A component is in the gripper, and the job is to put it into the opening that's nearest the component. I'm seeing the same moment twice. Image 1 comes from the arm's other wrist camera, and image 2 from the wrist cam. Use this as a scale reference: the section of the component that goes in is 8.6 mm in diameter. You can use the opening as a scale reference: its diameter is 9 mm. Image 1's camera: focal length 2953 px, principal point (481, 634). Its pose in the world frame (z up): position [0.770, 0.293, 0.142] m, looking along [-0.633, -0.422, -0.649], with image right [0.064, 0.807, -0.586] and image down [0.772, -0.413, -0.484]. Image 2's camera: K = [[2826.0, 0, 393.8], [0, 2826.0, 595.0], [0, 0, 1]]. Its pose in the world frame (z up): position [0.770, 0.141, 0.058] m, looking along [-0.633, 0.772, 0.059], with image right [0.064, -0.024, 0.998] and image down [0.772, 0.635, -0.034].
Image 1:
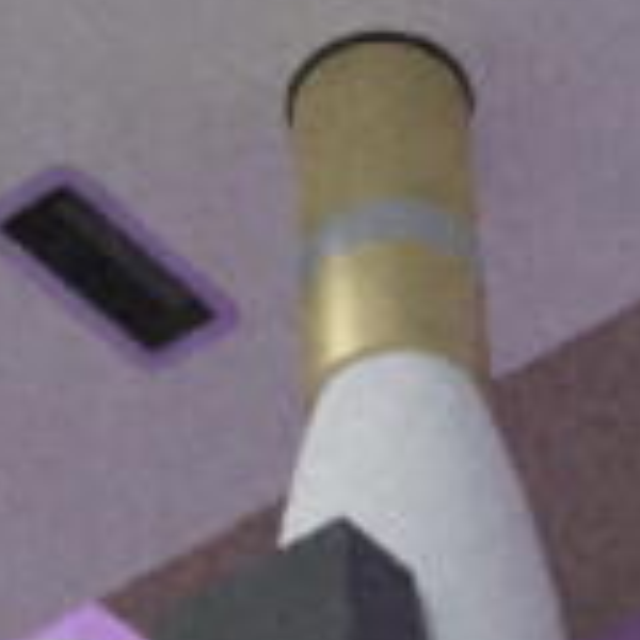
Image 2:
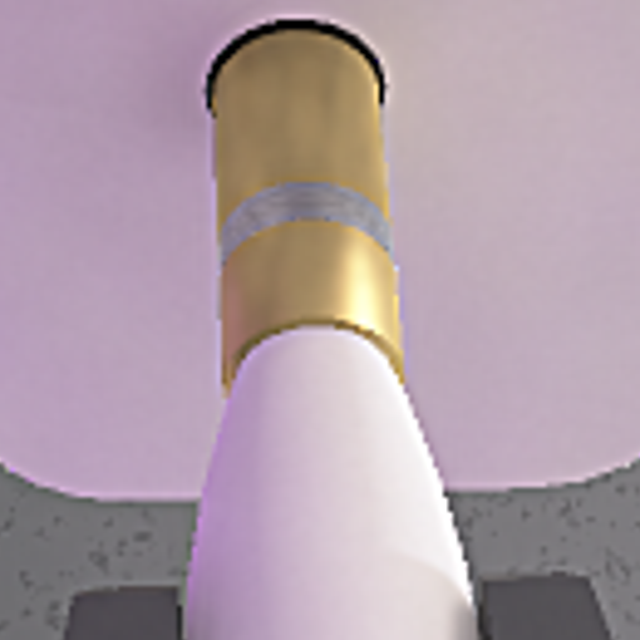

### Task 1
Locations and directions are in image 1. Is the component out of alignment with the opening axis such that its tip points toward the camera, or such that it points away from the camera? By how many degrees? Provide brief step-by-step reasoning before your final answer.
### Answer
If it were straight, the component would be seen about 40° from end-on
It's seen about 40° from end-on
Its rear end leans 40 - 40 = 0°
Answer: 0°
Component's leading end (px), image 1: (380, 106)
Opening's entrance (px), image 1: (379, 104)
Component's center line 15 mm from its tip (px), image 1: (393, 319)
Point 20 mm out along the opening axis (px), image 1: (398, 395)
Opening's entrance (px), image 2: (295, 90)
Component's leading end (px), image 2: (295, 92)
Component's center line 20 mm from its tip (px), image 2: (313, 370)
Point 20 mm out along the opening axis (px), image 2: (313, 368)
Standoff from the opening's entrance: 0.1 mm
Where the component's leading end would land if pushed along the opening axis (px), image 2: (295, 90)
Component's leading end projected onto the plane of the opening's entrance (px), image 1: (379, 104)
